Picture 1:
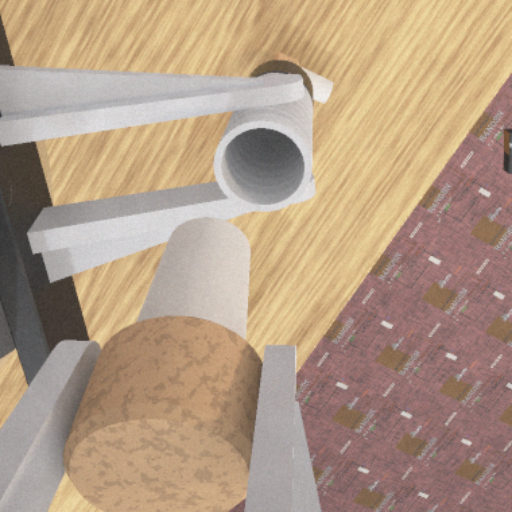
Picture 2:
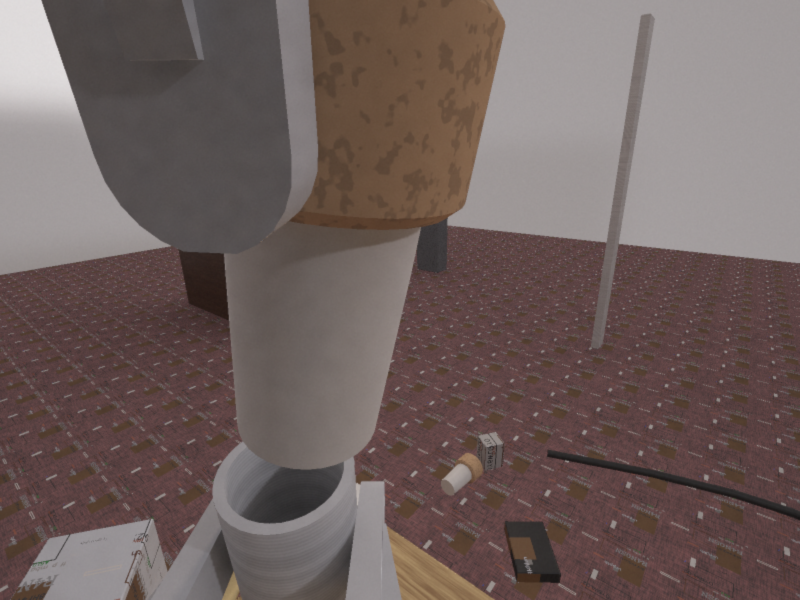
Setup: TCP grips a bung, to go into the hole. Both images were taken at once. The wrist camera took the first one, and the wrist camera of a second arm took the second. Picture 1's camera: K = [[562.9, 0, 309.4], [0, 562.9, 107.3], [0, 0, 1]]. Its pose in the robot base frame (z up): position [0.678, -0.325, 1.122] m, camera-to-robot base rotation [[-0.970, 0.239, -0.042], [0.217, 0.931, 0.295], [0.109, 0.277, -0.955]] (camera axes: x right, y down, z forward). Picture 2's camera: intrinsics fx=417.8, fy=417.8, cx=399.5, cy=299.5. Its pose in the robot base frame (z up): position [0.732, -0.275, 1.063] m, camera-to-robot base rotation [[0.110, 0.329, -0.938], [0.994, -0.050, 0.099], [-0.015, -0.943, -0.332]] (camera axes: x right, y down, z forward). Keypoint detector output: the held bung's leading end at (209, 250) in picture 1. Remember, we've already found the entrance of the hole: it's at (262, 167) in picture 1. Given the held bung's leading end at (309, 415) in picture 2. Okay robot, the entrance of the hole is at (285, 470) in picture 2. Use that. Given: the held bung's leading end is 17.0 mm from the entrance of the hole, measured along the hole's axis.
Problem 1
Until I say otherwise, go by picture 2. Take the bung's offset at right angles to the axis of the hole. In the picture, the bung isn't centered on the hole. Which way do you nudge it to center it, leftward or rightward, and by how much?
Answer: Leftward, 3.5 mm
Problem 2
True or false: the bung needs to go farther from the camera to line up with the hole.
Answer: True
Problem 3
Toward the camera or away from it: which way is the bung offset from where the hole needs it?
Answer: Toward
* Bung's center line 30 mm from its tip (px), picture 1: (171, 425)
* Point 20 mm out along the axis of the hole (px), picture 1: (251, 220)
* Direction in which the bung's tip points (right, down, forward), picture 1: [-0.01, -0.45, 0.89]
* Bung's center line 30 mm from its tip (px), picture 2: (336, 82)
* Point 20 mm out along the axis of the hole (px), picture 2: (264, 345)
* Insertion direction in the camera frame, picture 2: [0.00, 0.90, 0.44]
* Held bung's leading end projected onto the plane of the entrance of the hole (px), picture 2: (323, 526)
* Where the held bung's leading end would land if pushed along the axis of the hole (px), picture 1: (225, 202)
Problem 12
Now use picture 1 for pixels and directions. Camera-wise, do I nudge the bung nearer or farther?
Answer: nearer
